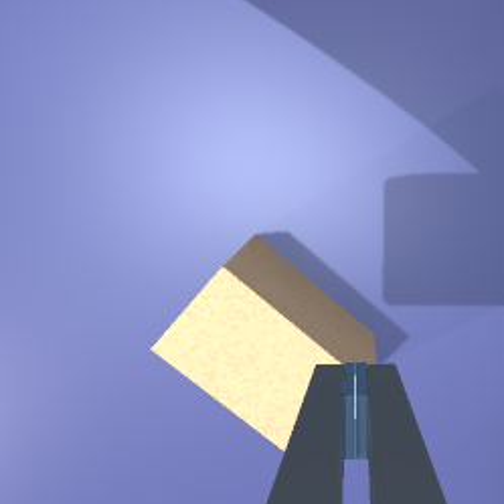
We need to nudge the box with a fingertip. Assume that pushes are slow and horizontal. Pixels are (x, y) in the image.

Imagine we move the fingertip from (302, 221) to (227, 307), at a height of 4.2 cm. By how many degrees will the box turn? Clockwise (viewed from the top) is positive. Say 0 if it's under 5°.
-33
